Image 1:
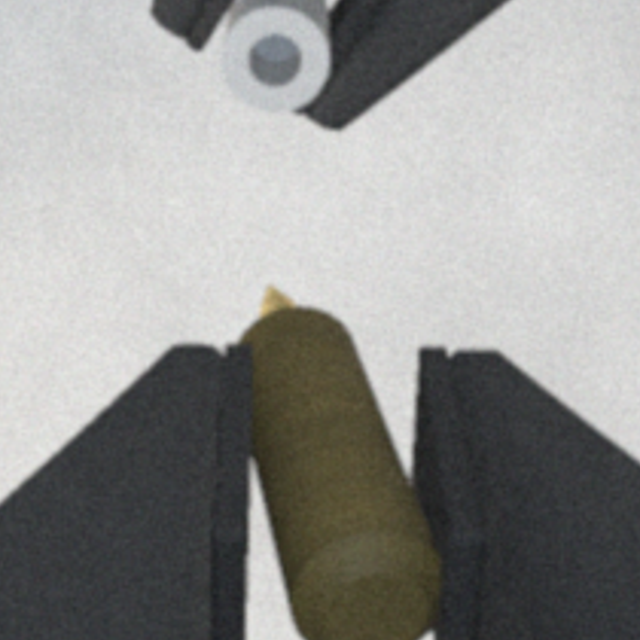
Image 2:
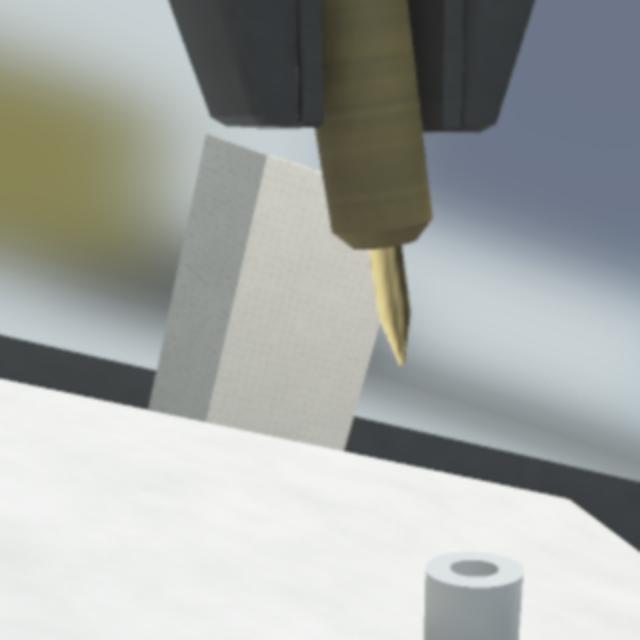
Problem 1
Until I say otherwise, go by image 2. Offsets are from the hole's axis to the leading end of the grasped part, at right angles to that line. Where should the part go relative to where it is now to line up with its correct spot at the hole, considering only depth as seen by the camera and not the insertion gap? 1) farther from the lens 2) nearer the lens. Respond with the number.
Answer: 2

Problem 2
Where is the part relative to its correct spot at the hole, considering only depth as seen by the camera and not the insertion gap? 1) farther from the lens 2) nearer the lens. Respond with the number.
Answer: 1

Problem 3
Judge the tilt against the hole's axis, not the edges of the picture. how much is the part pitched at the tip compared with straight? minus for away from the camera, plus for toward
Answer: -3°

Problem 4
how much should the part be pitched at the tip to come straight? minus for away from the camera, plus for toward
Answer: +3°

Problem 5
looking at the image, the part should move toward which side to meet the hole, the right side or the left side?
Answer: the right side

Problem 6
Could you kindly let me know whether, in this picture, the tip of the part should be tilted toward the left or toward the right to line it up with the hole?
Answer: The tip should be tilted toward the left.

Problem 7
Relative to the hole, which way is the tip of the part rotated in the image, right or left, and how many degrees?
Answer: Right, 9 degrees

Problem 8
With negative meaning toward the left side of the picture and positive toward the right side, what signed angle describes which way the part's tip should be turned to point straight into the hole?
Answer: -9°
